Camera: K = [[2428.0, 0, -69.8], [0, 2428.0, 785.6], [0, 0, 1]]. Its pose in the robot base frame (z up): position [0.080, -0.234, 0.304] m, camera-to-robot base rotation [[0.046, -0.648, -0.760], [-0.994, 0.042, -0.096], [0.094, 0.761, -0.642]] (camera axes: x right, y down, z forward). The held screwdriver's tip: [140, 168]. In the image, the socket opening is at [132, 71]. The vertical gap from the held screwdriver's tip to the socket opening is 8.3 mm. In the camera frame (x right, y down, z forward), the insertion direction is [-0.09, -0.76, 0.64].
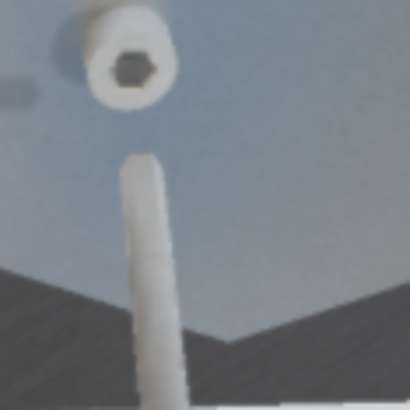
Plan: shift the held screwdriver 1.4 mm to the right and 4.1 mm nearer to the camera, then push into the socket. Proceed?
No. Tilt the held screwdriver's tail end 4.7 degrees to the right and 3.6 degrees further from the camera, pivoting on its tip. Roll it 3.5 degrees clockwise, as seen from its tail end. Then make that move, and guide it straight in.
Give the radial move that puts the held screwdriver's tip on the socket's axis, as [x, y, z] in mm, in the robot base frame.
[4.3, 0.0, 0.0]
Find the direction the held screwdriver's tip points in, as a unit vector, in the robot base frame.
[-0.03, -0.10, -0.99]
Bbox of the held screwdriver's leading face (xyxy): [120, 152, 161, 184]
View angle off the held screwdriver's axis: 33.7 degrees
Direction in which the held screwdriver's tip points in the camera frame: [0.00, -0.74, 0.67]
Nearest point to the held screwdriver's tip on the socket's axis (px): [146, 126]
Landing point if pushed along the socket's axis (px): [126, 113]
